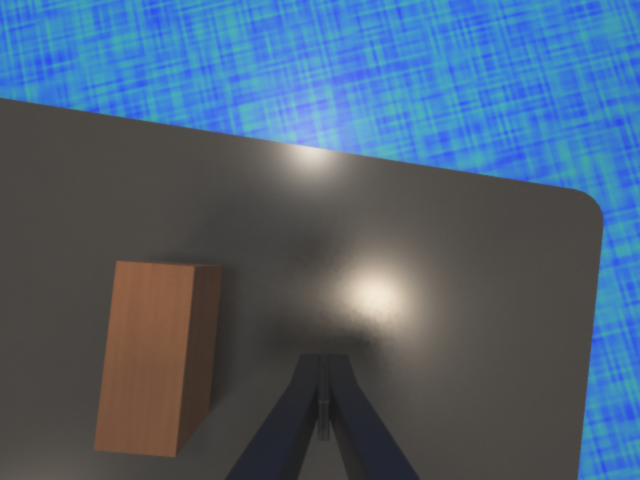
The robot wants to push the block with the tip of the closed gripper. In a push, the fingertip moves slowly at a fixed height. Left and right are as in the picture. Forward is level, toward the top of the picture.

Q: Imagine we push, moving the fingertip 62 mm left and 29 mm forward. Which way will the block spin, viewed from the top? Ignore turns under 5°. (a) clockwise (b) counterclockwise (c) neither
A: b

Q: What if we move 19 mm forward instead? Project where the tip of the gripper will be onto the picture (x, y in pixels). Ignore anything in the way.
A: (323, 324)

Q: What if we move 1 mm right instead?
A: (326, 369)

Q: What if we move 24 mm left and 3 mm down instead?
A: (268, 366)

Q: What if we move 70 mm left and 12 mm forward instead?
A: (159, 338)
